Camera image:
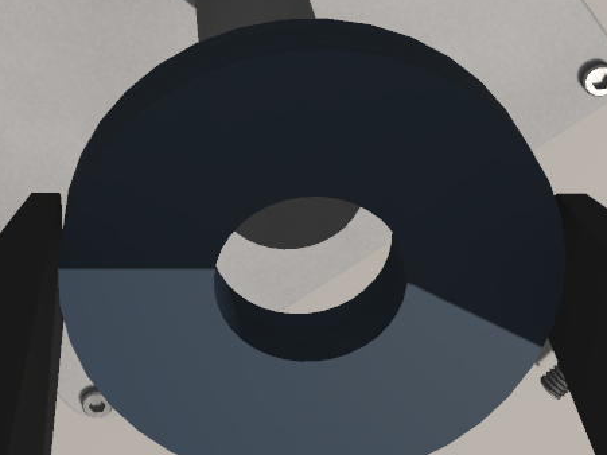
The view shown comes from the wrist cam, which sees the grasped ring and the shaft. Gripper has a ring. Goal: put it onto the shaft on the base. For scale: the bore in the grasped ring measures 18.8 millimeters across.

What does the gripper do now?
It's lined up and straight, so guide it straight on.
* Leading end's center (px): (301, 236)
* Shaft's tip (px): (289, 182)
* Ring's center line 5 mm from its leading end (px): (307, 265)
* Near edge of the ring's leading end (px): (255, 22)
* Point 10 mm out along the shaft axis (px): (299, 231)
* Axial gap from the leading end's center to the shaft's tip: 11 mm
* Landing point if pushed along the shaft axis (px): (289, 181)
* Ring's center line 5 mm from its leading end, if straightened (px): (307, 265)
